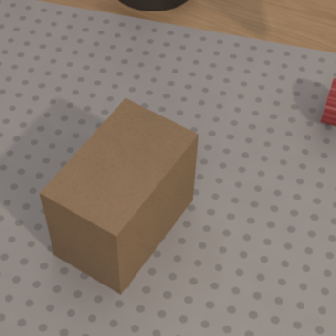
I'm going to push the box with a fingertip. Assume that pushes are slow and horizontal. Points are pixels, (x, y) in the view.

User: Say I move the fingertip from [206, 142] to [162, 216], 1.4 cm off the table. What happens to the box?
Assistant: It slides, and turns clockwise by about 35° (seen from above).
